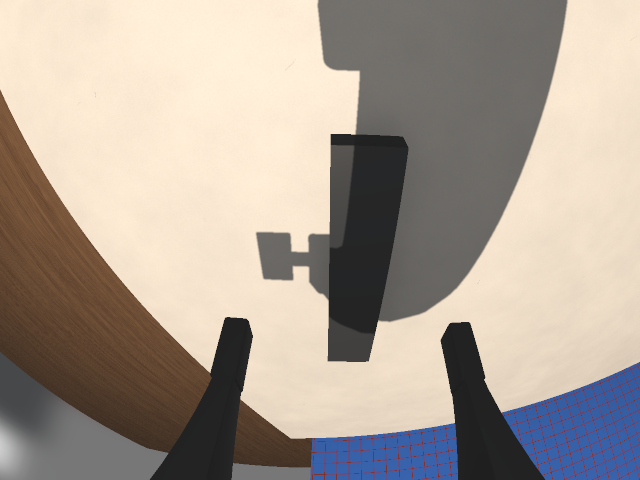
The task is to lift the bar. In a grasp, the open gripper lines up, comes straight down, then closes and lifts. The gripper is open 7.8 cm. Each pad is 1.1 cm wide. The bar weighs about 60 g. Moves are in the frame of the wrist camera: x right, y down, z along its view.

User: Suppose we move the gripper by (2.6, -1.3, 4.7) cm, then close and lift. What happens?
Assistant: The fingers miss it, and close on air.

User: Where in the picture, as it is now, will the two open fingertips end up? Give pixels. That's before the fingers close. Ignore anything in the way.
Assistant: (317, 282) and (457, 284)

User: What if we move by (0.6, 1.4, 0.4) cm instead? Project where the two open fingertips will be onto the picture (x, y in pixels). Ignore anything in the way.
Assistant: (268, 357) and (450, 358)

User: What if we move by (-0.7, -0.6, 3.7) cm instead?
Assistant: (252, 296) and (405, 301)

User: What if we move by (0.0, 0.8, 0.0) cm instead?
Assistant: (252, 346) and (442, 349)

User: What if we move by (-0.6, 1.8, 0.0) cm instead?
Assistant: (238, 367) and (426, 372)

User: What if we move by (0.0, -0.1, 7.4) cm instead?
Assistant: (275, 294) and (400, 298)

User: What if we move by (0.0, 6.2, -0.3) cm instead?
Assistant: (259, 457) and (430, 457)

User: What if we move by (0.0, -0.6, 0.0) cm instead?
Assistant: (251, 312) and (445, 316)
